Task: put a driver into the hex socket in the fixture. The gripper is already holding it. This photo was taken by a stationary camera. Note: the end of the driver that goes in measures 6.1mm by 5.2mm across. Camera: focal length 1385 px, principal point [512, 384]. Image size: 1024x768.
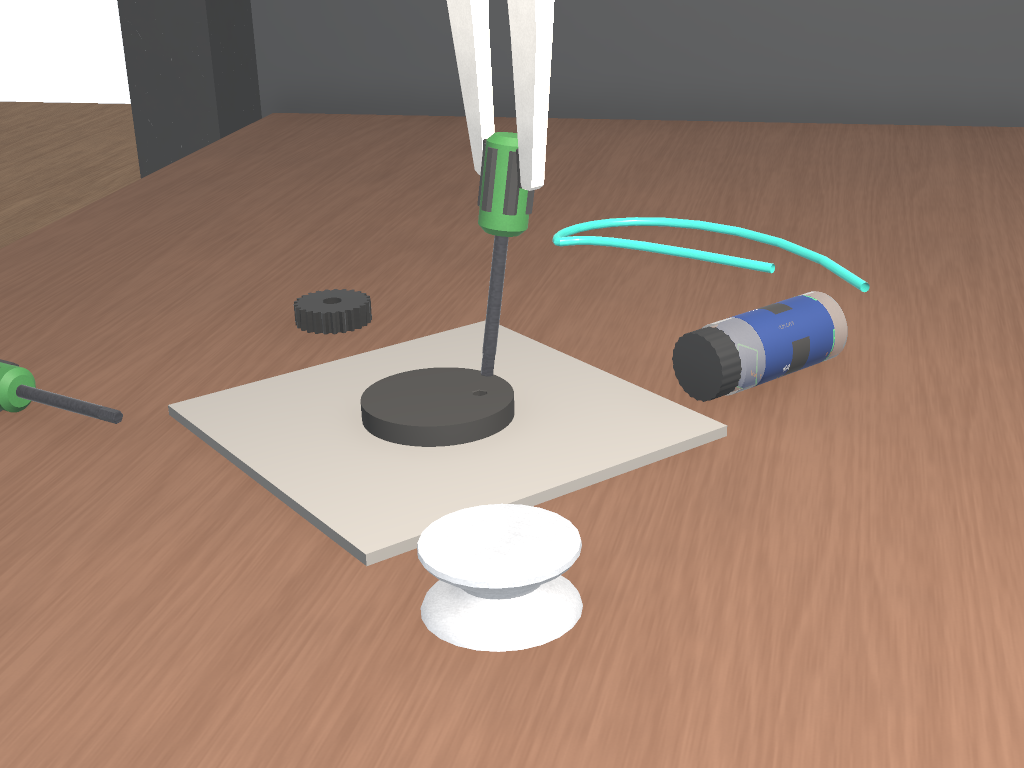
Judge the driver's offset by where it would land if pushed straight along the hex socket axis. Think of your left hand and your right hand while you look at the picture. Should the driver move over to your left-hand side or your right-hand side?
It should move over to the left-hand side.
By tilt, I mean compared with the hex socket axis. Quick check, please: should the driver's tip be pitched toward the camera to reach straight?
No
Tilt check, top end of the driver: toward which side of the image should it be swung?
Left
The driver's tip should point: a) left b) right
b
